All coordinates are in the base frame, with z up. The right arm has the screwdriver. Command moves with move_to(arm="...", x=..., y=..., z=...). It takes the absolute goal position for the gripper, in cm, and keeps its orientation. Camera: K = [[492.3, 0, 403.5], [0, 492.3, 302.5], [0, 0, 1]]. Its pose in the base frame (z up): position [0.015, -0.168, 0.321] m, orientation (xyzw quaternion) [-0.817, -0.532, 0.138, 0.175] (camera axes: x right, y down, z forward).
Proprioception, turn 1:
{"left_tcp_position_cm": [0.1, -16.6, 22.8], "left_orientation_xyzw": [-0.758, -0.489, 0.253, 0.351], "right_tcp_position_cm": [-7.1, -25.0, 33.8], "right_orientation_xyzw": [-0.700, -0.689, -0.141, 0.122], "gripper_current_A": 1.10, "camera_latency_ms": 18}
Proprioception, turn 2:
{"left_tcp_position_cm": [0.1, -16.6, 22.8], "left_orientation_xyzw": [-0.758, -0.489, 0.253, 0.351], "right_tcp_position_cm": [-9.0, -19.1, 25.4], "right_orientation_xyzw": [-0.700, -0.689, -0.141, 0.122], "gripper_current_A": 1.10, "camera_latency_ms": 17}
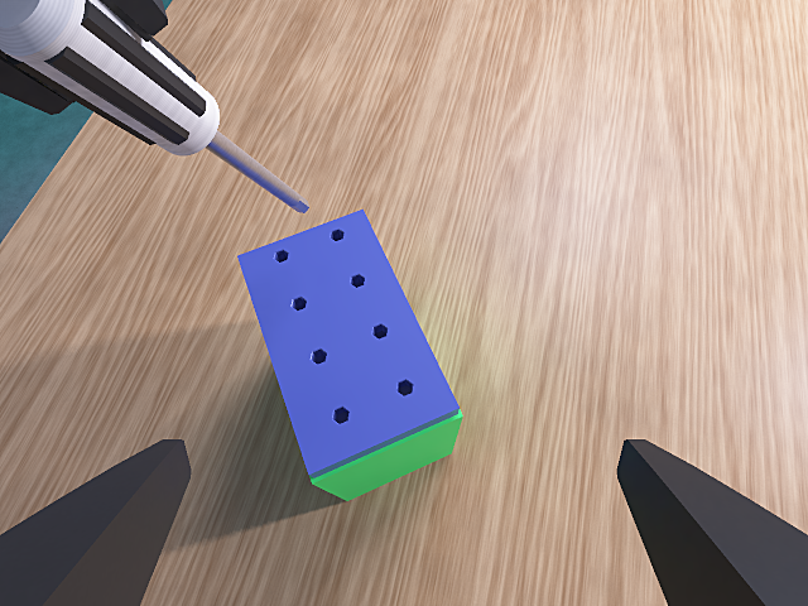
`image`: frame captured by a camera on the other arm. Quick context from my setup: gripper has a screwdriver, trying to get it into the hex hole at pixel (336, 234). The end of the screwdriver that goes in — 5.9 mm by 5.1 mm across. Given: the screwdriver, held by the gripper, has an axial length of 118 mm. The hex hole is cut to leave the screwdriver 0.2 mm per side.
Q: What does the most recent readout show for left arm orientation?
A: [-0.758, -0.489, 0.253, 0.351]
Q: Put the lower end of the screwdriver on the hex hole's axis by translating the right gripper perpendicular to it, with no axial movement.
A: move_to(arm="right", x=-9.0, y=-18.1, z=25.4)
